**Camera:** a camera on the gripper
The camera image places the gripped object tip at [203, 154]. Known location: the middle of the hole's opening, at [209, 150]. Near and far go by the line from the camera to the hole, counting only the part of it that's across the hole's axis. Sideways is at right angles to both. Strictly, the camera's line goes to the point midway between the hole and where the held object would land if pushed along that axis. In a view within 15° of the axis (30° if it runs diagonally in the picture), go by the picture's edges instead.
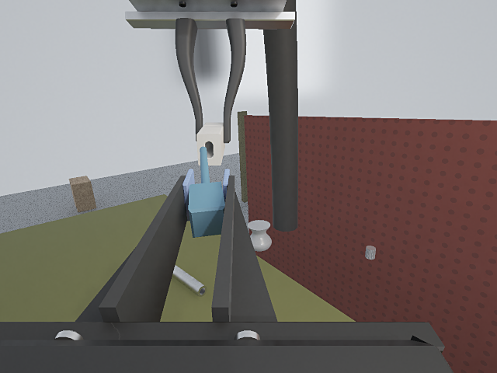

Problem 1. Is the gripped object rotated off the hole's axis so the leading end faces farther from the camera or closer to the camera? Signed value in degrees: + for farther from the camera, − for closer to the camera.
-4
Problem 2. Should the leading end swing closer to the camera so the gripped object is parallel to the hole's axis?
No
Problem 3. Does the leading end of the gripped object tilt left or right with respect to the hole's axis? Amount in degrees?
Left, 11°
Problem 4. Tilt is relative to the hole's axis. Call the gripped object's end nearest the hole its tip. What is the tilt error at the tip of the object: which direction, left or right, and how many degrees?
Left, 11°
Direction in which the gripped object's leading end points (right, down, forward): [-0.15, -0.49, 0.86]
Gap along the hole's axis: 14 mm
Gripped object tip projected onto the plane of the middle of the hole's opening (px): [206, 148]
